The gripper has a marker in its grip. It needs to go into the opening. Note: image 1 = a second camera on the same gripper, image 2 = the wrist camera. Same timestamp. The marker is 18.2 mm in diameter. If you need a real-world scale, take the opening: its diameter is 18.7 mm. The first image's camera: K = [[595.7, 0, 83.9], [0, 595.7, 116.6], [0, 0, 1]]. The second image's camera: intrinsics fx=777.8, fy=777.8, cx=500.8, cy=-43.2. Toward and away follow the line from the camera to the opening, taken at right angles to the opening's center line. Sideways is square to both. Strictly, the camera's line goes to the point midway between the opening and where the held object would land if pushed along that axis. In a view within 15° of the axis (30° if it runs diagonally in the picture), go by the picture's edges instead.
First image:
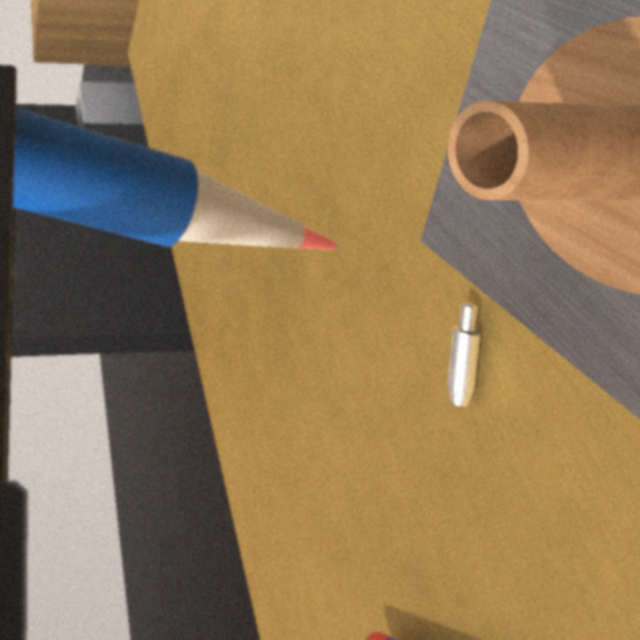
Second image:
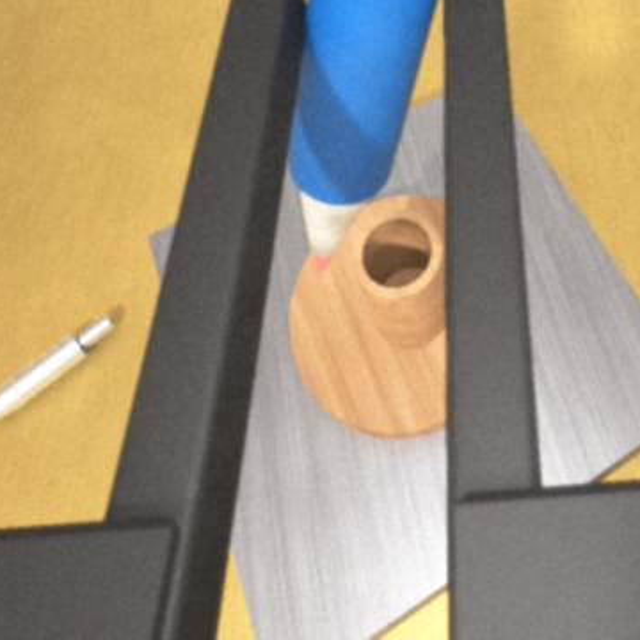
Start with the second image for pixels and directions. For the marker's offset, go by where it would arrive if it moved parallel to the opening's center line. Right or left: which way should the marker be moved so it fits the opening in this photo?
right
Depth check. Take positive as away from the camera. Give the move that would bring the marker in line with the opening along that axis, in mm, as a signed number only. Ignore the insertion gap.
+13.6
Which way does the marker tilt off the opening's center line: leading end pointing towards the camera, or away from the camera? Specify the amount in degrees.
0°
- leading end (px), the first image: [334, 246]
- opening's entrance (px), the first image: [484, 150]
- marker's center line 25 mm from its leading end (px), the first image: [236, 218]
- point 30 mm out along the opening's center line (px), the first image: [370, 148]
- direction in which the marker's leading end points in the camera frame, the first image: [0.93, 0.28, 0.25]
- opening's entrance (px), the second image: [396, 252]
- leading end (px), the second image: [319, 269]
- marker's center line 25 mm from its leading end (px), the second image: [332, 203]
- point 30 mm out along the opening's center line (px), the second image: [382, 202]
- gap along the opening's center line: 41.9 mm
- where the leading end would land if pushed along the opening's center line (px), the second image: [350, 332]
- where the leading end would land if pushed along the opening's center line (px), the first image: [502, 244]
